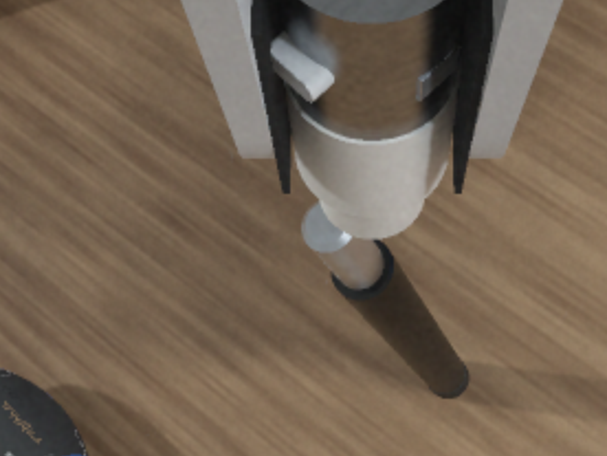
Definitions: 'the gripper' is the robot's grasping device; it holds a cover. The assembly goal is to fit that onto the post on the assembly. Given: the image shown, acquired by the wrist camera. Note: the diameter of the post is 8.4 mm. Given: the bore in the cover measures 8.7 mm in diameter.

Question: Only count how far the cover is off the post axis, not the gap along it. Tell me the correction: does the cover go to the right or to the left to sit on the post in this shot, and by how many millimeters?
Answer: To the left, 10 millimeters
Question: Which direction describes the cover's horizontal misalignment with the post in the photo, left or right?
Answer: Right
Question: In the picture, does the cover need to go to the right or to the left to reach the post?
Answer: It needs to go to the left.
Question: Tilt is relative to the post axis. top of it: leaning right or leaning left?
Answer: right
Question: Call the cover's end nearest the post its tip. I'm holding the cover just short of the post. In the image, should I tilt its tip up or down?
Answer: Up
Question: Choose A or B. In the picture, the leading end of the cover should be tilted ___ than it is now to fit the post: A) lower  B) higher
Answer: B
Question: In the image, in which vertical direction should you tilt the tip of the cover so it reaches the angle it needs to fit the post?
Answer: Up
